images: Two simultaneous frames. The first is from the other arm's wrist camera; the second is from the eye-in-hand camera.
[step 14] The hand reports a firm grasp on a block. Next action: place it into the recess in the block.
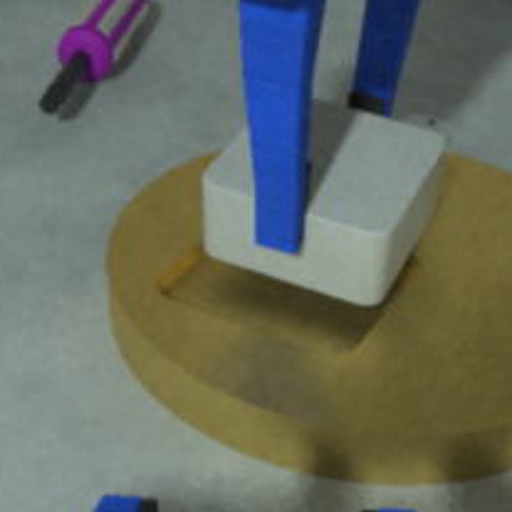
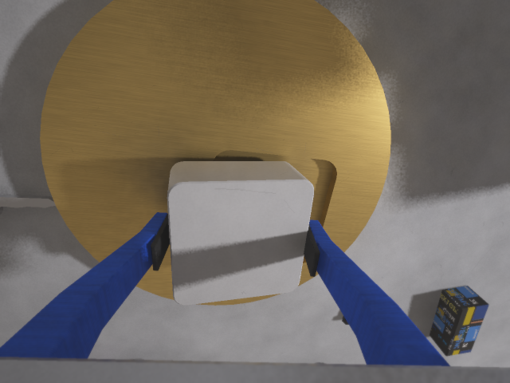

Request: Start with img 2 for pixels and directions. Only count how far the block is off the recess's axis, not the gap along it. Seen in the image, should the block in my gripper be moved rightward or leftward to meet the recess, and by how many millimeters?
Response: Rightward, 18.5 mm
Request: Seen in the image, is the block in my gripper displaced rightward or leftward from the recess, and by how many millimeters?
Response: Leftward, 18.5 mm
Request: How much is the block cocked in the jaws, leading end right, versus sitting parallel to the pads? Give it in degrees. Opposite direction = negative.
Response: -12
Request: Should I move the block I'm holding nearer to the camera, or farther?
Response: I should move it farther.
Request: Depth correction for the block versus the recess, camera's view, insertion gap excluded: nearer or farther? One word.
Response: farther
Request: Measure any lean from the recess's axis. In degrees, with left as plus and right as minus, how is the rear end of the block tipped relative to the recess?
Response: -6°
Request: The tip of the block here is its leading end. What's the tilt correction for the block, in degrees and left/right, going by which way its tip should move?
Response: 6° right
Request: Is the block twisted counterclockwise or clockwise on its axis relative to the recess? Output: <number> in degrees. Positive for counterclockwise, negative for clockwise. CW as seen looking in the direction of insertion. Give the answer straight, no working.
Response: 4
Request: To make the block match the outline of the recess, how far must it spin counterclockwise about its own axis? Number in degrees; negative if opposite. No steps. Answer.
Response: -4
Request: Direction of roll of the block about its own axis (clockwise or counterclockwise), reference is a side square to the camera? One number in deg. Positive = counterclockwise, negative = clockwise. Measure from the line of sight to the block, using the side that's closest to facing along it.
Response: -19
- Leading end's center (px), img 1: x=322, y=228
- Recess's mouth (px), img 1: x=293, y=272
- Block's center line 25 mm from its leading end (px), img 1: x=328, y=159
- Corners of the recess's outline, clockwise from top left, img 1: x=144, y=289, x=252, y=198, x=429, y=257, x=343, y=364
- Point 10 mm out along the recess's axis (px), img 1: x=295, y=244
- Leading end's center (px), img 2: x=232, y=216
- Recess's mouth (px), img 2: x=268, y=213
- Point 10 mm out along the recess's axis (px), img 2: x=272, y=223
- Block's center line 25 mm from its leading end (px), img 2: x=242, y=244
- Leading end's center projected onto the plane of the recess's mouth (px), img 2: x=232, y=211
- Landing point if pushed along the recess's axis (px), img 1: x=320, y=243
